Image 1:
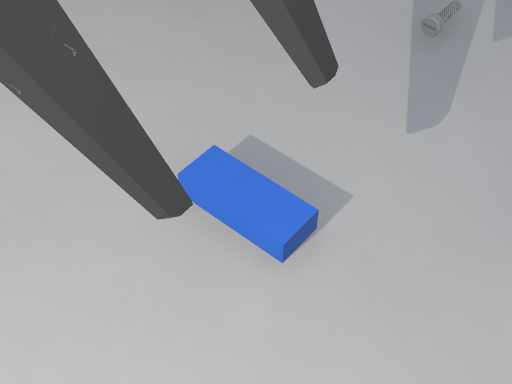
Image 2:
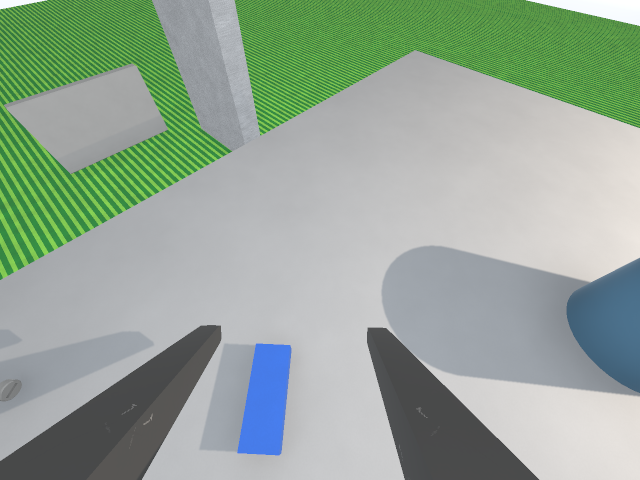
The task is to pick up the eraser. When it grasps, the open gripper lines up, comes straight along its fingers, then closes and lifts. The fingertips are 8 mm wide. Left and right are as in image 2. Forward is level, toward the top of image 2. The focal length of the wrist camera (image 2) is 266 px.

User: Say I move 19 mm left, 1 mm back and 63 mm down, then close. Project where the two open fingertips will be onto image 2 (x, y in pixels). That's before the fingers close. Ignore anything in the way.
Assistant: (219, 360) and (321, 362)

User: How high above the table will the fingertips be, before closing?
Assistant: 4 mm

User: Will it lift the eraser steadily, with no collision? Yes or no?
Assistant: Yes

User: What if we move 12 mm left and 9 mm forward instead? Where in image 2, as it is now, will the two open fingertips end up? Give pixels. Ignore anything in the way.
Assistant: (199, 311) and (339, 313)

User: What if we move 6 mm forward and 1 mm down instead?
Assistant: (224, 318) and (365, 320)

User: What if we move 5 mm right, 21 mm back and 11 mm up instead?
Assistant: (214, 380) and (390, 382)

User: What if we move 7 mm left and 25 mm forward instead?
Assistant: (217, 280) and (347, 282)

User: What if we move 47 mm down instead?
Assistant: (244, 354) and (354, 355)

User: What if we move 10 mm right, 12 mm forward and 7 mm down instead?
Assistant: (250, 311) and (382, 313)
